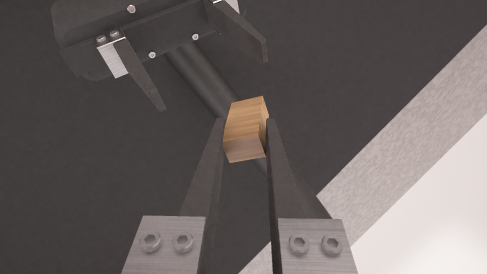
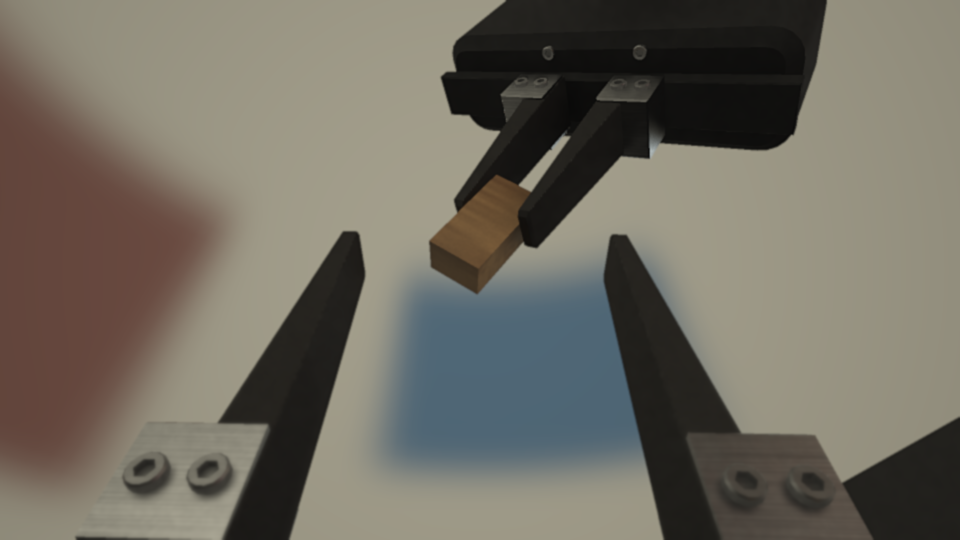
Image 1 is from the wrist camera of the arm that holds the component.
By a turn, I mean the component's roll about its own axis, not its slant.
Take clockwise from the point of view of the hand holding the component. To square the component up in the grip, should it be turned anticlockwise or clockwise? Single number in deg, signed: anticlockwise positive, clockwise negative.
-18

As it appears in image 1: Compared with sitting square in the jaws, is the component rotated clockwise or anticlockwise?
Anticlockwise

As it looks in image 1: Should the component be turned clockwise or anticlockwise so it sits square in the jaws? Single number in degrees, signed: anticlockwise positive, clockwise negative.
-18
